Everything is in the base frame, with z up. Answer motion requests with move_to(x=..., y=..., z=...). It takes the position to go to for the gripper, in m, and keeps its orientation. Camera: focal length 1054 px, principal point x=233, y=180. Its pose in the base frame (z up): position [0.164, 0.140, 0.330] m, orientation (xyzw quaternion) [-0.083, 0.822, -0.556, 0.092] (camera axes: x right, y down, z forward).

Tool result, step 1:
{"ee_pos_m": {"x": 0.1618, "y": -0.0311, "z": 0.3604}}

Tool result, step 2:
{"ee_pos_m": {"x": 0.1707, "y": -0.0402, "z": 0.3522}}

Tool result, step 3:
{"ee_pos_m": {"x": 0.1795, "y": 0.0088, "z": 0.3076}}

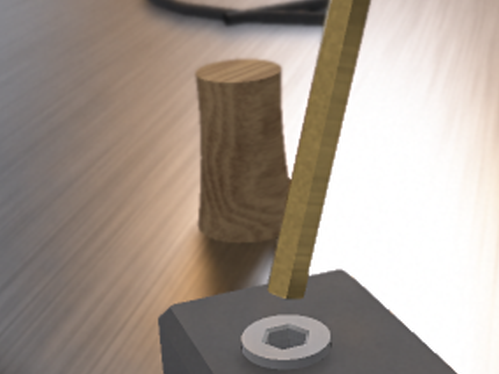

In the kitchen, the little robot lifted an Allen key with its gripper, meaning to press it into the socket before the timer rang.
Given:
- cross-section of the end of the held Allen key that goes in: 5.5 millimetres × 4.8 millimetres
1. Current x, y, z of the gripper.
{"x": 0.1795, "y": 0.0088, "z": 0.3076}
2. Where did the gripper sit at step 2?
{"x": 0.1707, "y": -0.0402, "z": 0.3522}
